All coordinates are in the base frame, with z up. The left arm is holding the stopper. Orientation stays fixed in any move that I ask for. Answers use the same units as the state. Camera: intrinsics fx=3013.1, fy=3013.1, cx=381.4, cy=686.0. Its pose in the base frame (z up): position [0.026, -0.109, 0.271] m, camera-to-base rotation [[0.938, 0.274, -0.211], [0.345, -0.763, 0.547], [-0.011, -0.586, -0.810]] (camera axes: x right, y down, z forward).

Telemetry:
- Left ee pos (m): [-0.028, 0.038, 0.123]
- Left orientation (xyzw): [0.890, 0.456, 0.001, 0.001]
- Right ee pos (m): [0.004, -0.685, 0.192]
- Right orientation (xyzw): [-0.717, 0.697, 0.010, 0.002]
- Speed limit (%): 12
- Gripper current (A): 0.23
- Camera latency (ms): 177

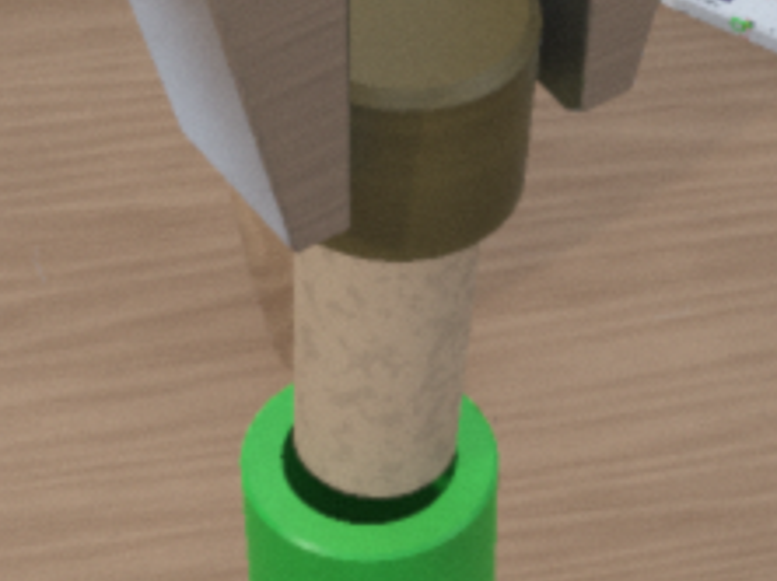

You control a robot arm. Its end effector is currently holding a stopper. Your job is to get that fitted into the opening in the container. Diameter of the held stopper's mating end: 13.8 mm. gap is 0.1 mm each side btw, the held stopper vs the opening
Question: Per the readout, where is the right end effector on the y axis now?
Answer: -0.685
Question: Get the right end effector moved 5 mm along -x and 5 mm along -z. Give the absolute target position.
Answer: [-0.001, -0.685, 0.187]
